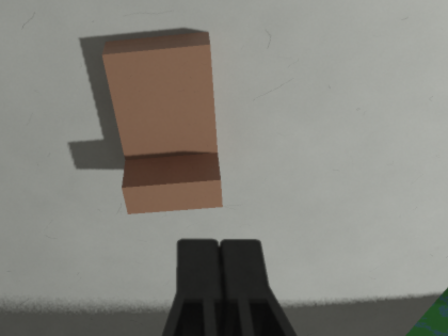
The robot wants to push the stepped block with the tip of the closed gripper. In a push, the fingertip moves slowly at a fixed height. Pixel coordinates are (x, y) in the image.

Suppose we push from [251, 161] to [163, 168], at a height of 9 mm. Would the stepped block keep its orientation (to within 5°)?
No.
